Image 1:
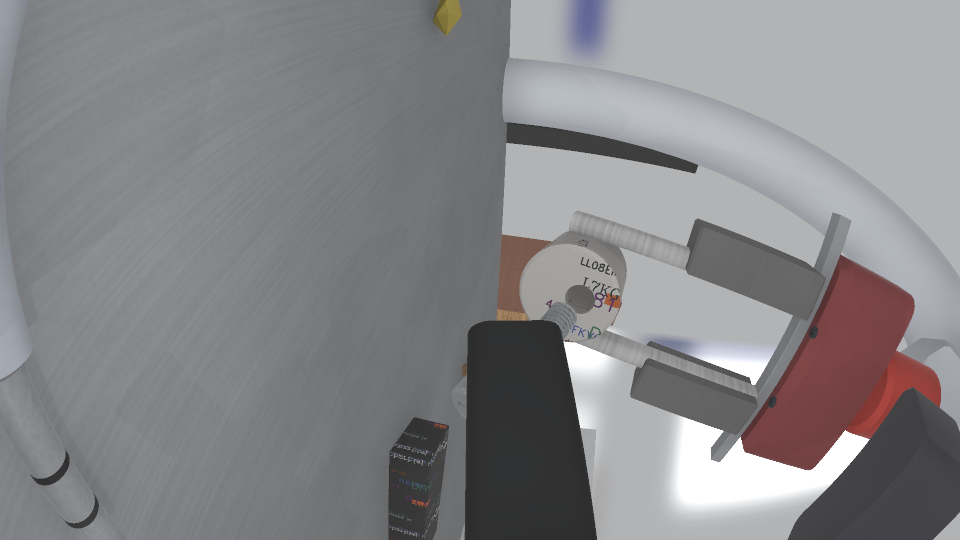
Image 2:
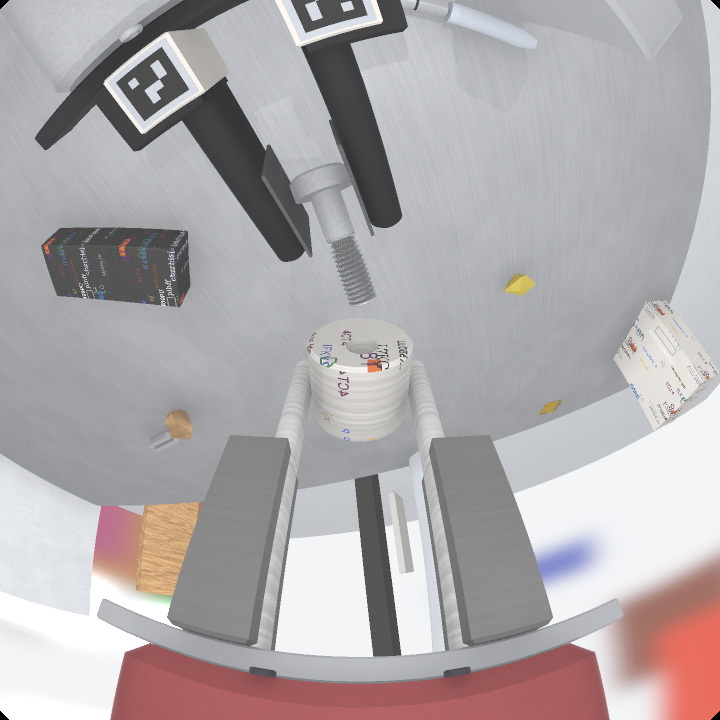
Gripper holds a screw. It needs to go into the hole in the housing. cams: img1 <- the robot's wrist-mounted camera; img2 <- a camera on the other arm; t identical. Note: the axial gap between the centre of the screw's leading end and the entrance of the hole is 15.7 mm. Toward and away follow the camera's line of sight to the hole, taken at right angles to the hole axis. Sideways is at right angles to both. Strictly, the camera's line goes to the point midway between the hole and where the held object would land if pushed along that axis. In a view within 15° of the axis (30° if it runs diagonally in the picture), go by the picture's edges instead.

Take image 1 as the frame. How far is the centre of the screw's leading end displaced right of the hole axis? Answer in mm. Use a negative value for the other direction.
-2.1
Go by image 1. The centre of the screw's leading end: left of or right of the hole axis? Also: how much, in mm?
left, 2.1 mm
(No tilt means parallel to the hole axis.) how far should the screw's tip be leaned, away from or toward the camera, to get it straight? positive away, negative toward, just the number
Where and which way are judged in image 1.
+20°
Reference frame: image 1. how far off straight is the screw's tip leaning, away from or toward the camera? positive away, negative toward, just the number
-20°
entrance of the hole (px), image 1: [579, 299]
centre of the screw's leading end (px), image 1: [564, 313]
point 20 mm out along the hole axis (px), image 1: [566, 322]
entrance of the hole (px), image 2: [362, 345]
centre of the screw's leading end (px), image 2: [363, 301]
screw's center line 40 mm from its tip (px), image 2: [322, 187]
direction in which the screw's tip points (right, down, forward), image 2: [0.32, 0.87, 0.38]
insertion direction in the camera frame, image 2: [0.00, 0.84, 0.54]
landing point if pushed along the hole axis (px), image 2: [363, 342]
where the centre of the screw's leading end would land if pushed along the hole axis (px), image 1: [574, 296]
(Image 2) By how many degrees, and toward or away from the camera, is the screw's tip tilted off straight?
9 degrees, toward the camera.
